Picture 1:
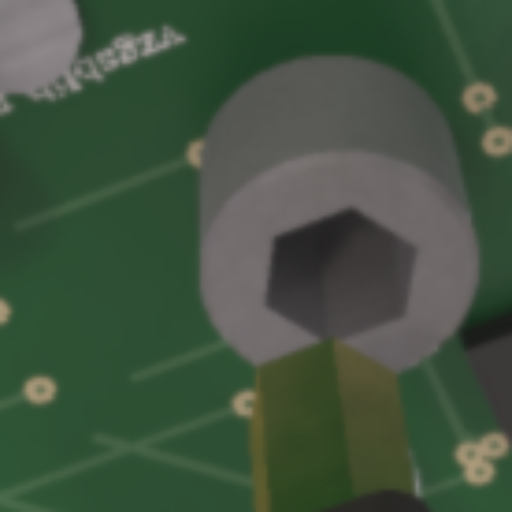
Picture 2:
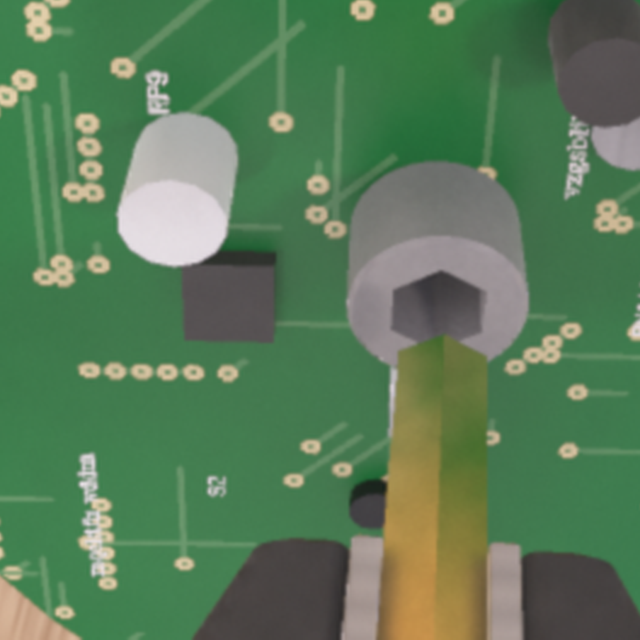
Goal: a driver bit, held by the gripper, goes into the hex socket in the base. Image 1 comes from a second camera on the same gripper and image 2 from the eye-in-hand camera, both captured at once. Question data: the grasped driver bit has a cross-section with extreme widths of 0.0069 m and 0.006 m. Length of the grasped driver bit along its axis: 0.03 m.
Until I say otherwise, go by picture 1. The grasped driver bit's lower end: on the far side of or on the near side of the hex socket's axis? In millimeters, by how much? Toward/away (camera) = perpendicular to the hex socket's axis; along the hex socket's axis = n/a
Far side, 1 mm
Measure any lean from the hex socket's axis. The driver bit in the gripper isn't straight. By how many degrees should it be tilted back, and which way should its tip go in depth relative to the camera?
3.1°, tip away from the camera
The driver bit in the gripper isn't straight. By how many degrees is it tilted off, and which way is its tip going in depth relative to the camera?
3.1°, tip toward the camera
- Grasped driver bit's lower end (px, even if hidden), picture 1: (321, 392)
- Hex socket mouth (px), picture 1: (340, 277)
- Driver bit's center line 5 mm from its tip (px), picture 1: (331, 477)
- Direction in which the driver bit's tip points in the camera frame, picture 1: [-0.06, -0.44, 0.89]
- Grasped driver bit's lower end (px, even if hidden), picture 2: (441, 367)
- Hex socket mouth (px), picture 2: (438, 311)
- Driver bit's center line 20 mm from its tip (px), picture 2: (431, 622)
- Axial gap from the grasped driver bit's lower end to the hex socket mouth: 7 mm
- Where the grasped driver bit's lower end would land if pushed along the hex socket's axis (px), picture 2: (438, 295)
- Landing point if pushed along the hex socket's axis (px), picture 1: (311, 290)
